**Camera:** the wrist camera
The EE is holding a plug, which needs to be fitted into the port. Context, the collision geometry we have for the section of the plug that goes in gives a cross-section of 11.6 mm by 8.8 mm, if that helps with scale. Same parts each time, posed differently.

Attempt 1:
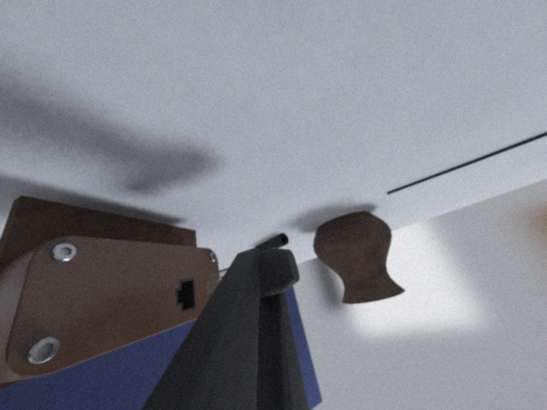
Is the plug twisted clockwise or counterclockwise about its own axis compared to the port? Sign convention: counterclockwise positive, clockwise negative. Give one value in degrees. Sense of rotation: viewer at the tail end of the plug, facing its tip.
0

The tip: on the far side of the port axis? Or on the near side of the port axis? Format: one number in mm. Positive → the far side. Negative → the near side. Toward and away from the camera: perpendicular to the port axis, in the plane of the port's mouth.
0.0

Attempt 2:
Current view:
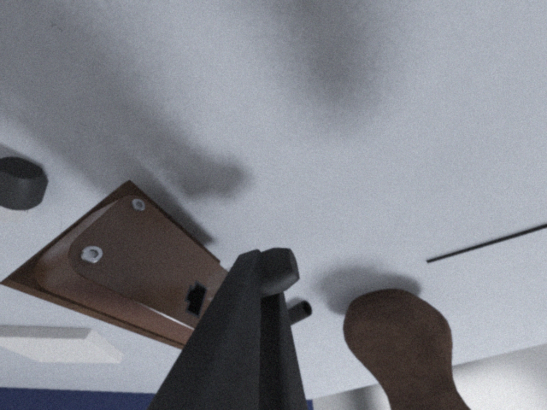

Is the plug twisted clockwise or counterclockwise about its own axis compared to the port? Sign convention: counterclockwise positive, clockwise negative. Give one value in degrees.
0

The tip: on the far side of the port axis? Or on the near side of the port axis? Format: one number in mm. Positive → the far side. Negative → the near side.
-1.2

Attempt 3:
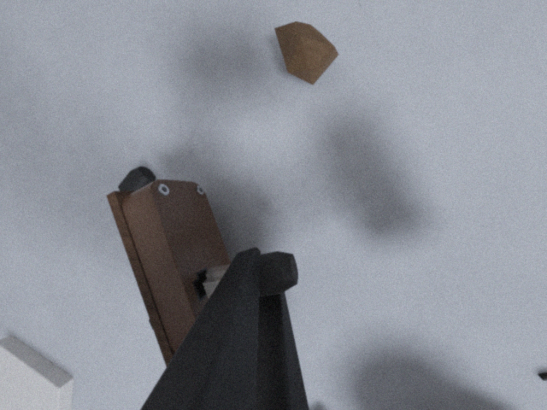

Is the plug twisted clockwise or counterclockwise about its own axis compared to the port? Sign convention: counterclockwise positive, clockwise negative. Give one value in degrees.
7

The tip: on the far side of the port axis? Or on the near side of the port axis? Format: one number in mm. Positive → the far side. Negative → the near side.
0.0
